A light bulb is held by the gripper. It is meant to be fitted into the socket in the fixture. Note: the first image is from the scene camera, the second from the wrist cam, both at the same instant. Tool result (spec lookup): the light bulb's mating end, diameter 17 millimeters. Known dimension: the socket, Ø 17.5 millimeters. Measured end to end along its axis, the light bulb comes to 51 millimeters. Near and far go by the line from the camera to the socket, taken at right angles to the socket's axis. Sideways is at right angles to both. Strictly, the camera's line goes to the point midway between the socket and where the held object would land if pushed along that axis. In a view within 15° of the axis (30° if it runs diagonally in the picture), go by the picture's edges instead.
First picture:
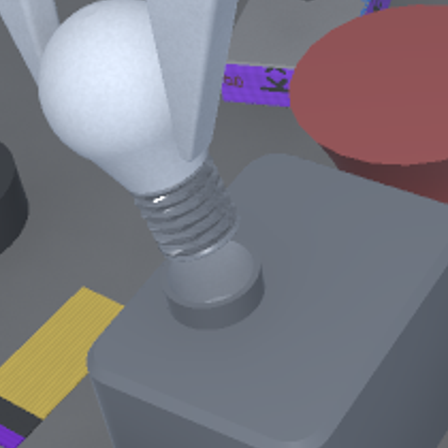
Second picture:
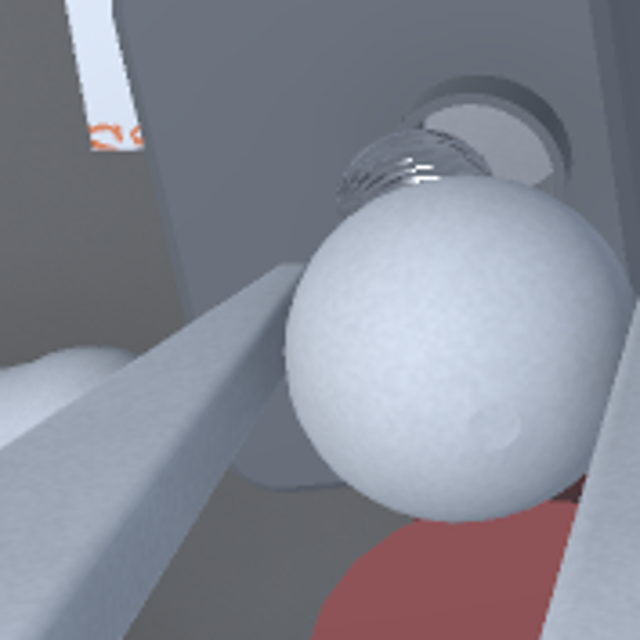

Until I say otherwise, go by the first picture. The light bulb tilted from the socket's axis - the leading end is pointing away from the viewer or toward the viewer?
toward

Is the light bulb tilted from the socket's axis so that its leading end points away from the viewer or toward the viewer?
toward

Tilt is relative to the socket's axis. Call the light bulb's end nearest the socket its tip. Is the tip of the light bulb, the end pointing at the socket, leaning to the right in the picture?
Yes

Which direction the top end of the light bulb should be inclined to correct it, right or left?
It should be inclined to the right.
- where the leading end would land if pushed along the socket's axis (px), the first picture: (214, 287)
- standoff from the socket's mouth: 1.5 cm
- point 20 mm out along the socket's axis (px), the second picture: (444, 249)
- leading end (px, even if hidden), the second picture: (415, 199)
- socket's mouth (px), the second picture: (475, 177)
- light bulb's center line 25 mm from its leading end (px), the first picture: (148, 131)
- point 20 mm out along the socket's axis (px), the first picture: (193, 198)

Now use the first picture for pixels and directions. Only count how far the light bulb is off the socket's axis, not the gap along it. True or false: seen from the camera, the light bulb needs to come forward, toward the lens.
False

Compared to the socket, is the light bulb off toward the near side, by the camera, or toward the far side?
Toward the near side, 5 mm.
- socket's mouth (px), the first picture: (210, 270)
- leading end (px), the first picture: (201, 236)
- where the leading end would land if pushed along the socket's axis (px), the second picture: (439, 150)
